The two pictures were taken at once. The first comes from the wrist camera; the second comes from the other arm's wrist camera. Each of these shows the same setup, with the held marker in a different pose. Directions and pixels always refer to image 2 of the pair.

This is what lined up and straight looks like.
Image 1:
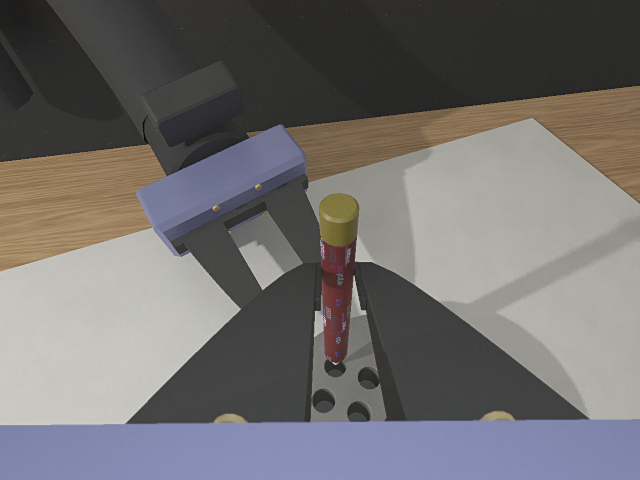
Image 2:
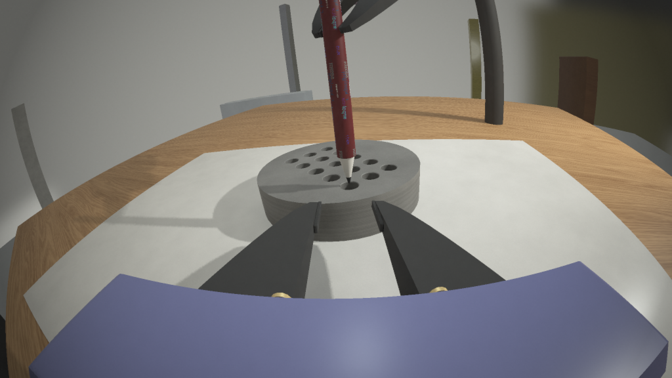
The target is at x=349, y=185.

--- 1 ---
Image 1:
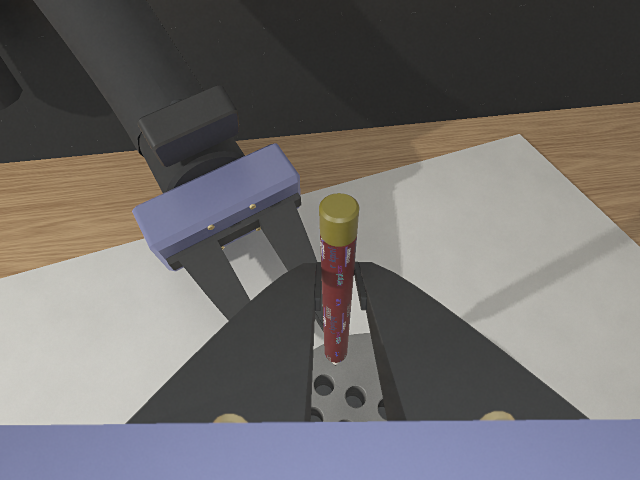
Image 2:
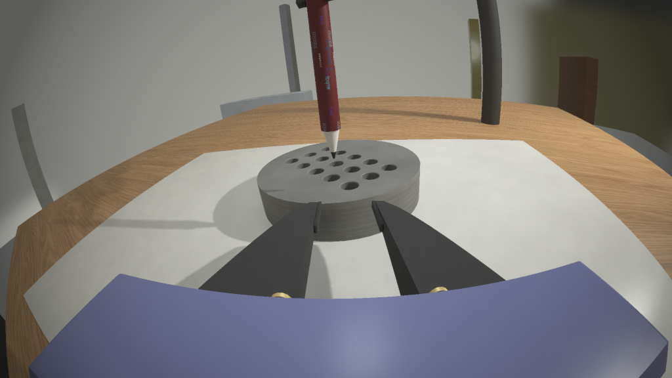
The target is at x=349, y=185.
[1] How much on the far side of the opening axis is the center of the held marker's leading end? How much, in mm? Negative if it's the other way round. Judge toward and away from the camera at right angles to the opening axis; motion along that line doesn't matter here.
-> -1.2
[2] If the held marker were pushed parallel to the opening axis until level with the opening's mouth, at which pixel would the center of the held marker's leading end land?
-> x=337, y=187
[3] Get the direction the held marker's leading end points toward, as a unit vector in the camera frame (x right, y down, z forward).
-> [0.09, 0.87, 0.48]
